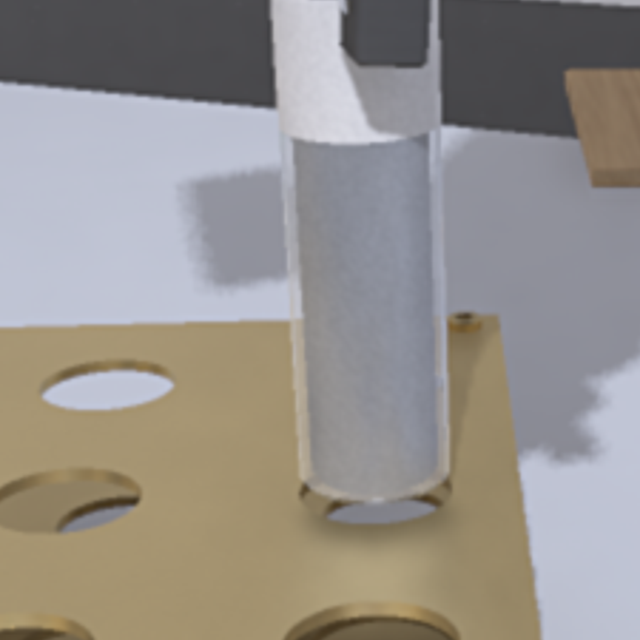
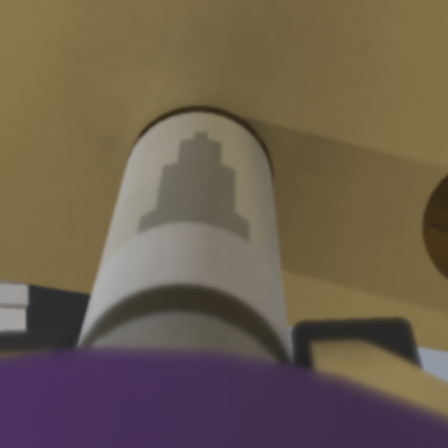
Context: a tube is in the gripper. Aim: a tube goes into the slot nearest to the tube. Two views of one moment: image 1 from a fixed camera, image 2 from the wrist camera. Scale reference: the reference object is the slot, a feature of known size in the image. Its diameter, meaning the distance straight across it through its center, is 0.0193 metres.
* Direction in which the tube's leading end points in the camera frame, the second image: [0.05, -0.27, 0.96]
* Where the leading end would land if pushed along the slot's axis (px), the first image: (375, 490)
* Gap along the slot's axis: 1.9 mm
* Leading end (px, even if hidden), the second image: (198, 181)
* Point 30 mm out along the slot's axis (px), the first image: (366, 263)
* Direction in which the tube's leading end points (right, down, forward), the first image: [0.01, 0.92, 0.39]
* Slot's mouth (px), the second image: (199, 177)
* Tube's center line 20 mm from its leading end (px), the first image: (368, 326)
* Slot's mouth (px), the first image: (376, 490)
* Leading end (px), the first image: (375, 476)
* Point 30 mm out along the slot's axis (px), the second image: (190, 256)
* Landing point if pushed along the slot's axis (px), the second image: (198, 177)
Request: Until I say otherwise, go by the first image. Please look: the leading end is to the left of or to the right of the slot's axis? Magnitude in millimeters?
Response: 0.0 mm
